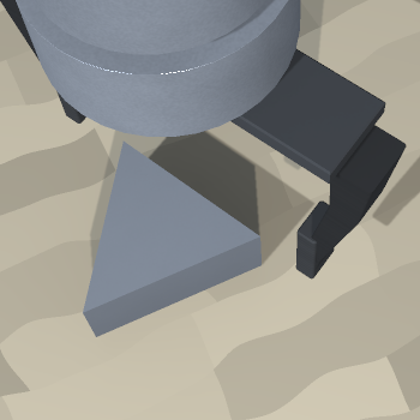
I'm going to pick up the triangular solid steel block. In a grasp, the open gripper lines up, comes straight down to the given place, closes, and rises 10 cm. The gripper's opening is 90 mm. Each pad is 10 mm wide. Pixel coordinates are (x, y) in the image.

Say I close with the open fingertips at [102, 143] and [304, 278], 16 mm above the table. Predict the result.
It's held firmly, and lifts cleanly.
